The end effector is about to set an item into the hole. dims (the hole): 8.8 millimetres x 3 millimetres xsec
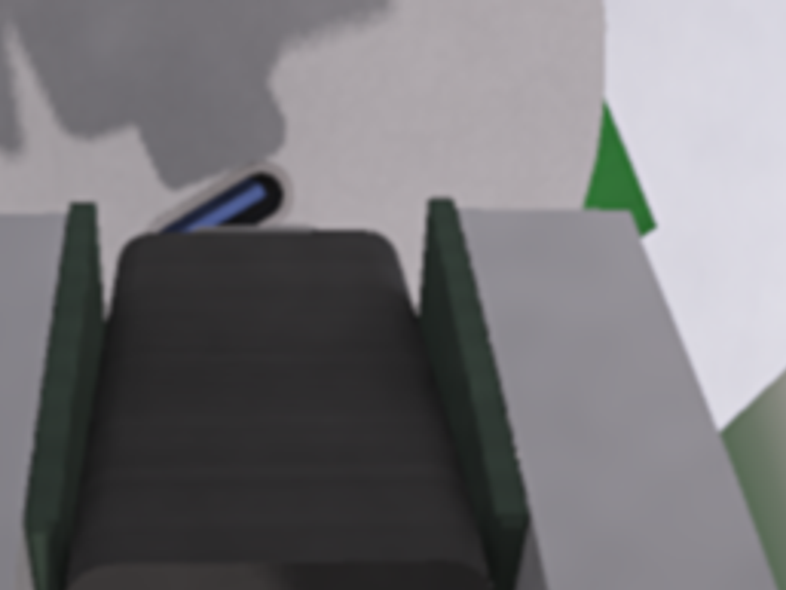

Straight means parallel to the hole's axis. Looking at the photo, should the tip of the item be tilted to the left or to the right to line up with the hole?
To the left.
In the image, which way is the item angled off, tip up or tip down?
Tip up
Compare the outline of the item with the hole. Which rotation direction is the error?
Clockwise
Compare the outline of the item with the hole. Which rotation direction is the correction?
Counterclockwise
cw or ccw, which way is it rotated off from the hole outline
cw
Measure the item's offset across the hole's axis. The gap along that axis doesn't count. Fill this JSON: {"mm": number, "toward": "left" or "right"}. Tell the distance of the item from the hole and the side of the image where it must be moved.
{"mm": 1, "toward": "left"}
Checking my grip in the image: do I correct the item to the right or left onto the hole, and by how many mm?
Left, 1 mm
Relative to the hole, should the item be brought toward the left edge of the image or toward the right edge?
It should be brought toward the left edge.
